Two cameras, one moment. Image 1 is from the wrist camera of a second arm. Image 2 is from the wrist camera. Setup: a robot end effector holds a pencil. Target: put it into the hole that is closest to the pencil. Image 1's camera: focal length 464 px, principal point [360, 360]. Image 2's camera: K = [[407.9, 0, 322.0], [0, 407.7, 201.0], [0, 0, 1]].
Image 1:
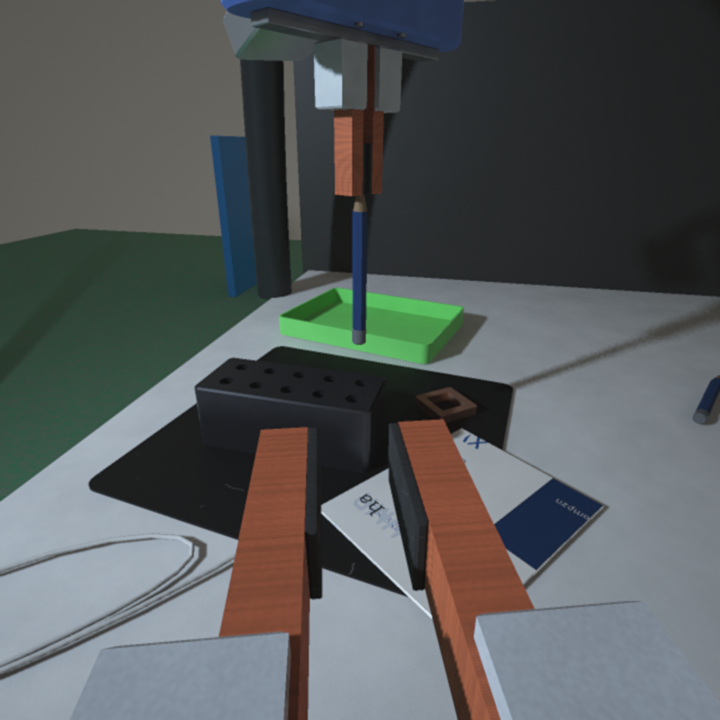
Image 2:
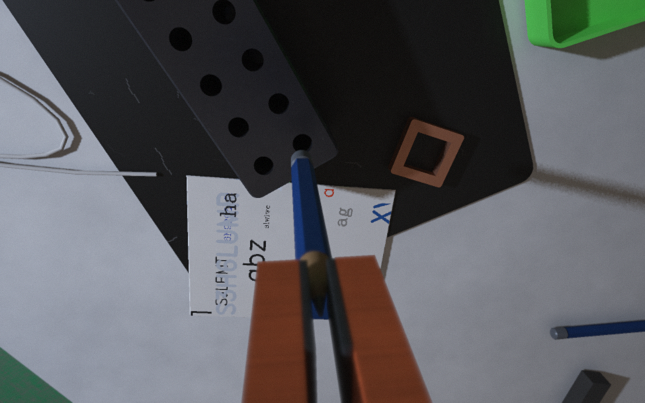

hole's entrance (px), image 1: [361, 382]
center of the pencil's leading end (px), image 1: [359, 342]
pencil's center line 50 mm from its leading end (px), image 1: [359, 273]
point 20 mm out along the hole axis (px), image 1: [362, 358]
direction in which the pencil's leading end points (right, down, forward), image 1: [-0.01, 0.91, 0.42]
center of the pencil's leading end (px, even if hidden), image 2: [301, 159]
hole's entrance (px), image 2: [302, 143]
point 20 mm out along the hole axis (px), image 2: [304, 154]
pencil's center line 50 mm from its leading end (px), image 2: [306, 203]
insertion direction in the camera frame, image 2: [-0.08, -0.40, 0.91]
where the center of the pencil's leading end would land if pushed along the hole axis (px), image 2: [299, 141]
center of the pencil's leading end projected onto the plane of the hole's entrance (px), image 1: [358, 383]
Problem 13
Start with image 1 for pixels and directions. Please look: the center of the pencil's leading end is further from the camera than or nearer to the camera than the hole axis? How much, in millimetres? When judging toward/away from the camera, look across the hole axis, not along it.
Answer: 0 mm
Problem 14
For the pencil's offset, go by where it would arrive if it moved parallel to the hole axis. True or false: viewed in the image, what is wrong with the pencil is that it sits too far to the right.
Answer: False
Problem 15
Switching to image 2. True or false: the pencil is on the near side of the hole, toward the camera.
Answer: True
